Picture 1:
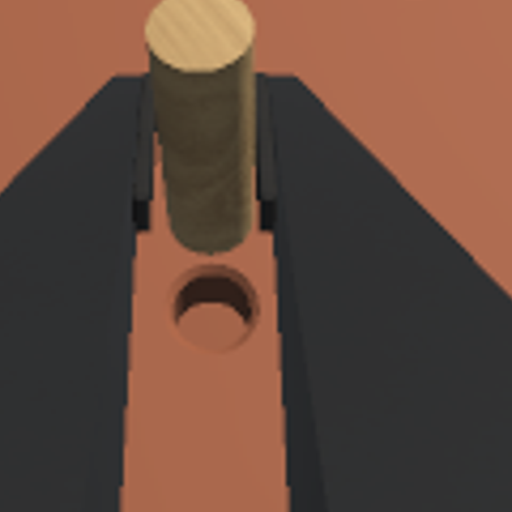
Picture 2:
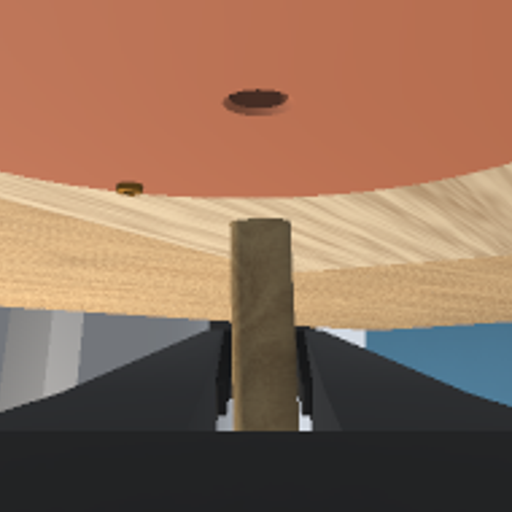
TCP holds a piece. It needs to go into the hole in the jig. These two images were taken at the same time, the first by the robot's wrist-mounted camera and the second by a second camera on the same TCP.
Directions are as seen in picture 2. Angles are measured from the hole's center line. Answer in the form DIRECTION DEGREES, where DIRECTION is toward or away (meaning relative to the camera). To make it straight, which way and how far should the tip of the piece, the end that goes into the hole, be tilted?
away 4
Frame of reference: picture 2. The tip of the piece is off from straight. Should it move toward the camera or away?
away
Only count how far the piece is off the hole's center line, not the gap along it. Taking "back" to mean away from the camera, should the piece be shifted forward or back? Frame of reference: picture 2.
forward
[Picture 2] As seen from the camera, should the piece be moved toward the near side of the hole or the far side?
near
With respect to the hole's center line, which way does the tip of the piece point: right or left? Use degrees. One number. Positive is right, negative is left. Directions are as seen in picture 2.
-2
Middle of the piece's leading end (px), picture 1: (210, 216)
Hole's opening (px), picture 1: (211, 308)
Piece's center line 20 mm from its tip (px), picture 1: (204, 114)
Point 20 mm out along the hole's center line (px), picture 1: (212, 240)
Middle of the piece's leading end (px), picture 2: (259, 222)
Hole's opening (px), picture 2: (258, 103)
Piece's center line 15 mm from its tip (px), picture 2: (263, 322)
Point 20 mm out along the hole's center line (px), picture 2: (258, 224)
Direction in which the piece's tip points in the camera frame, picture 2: [-0.03, -0.95, 0.32]
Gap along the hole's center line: 19.0 mm
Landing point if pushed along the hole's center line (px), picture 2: (260, 110)
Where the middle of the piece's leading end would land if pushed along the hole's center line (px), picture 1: (209, 282)
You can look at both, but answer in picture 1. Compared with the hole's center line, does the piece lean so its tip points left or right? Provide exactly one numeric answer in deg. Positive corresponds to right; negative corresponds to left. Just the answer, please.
2
